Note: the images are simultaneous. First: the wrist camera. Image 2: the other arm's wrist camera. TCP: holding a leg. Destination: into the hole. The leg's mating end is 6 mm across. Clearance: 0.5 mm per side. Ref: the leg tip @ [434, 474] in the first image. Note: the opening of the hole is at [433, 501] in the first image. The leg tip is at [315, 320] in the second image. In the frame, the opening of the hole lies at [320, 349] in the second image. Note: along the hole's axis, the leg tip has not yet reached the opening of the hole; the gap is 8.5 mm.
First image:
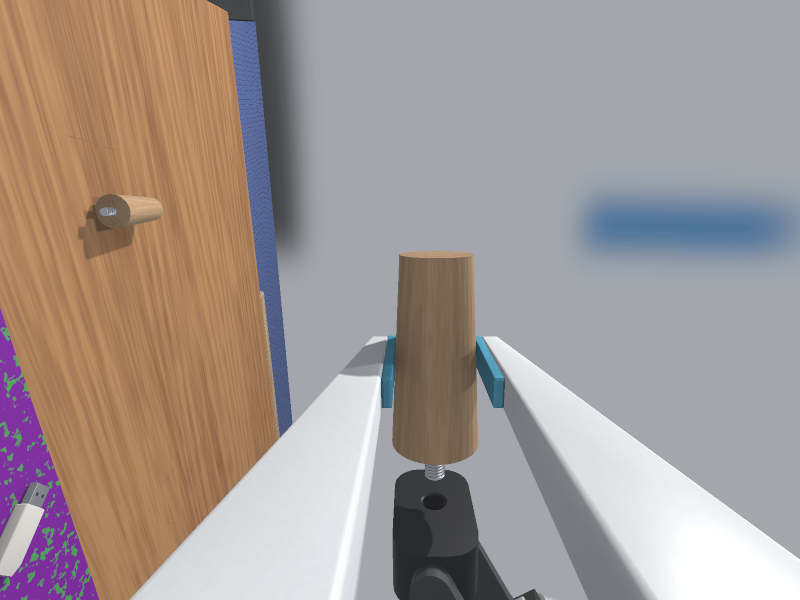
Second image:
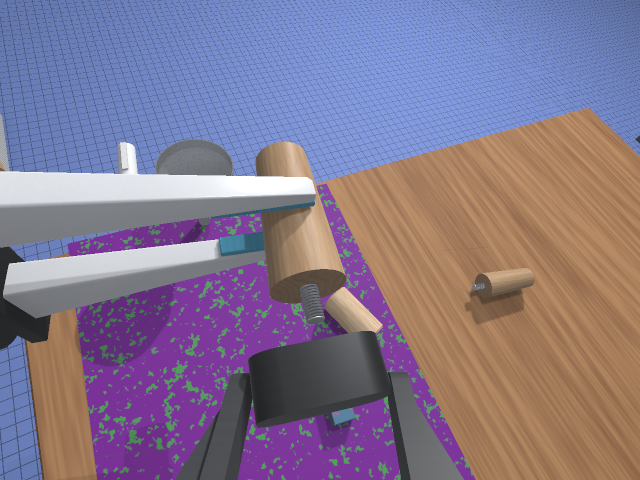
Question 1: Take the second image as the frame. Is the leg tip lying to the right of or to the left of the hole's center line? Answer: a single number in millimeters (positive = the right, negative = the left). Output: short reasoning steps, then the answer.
Leading end at [315, 320], hole at [320, 349]
Gap along the axis ≈ 8.5 mm
Pushed straight in, it lands at [322, 348]
Its miss has a component of 1.2 px to the right
Scale that way ≈ 3.45 px/mm
Offset = 1.2 / 3.45 = 0.3 mm
Answer: 0.3
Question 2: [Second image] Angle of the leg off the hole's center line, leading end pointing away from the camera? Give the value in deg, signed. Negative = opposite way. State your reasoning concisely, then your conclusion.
Leading end at [315, 320]
50 mm back along its center line: [287, 190]
If it were straight, that would be at [286, 190]
The difference has a component of 0.4 px further from the camera
At about 1.66 px/mm, that's 0.4 / 1.66 = 0.2 mm
Its rear end leans asin(0.2 / 50) = 0° that way
Answer: 0
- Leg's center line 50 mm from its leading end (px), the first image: [435, 308]
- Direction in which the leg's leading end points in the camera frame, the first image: [0.00, 0.98, 0.20]
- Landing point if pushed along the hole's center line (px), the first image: [434, 500]
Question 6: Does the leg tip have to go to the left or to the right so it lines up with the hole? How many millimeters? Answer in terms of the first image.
Left, 0.1 mm
